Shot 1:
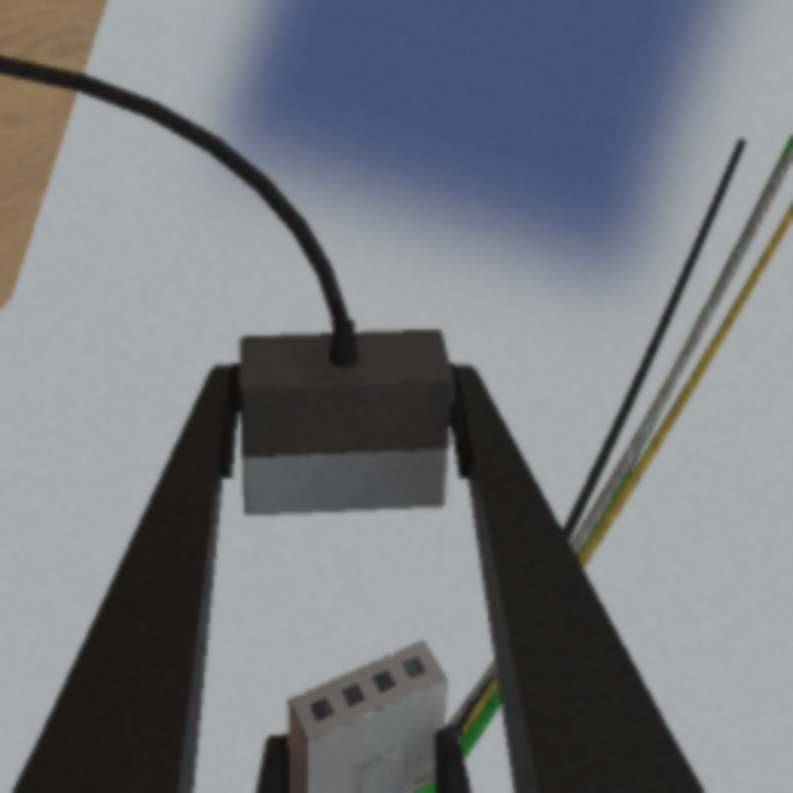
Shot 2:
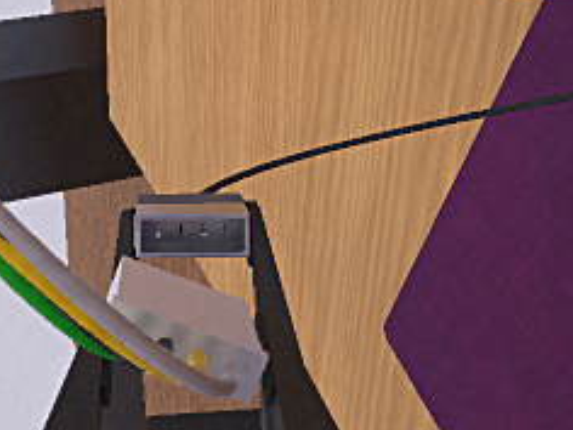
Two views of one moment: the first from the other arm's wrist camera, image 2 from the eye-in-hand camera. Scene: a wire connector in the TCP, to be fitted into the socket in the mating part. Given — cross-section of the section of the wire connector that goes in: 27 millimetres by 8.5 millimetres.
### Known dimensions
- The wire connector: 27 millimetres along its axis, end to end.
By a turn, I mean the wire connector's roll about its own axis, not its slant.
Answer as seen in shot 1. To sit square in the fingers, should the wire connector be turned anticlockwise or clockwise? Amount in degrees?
22° clockwise

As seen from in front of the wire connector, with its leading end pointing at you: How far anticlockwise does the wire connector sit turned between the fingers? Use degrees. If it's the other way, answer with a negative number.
22

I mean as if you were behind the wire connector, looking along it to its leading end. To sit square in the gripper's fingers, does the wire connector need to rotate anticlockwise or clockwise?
anticlockwise

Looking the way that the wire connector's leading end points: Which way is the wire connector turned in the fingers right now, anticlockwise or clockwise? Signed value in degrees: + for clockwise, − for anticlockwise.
22
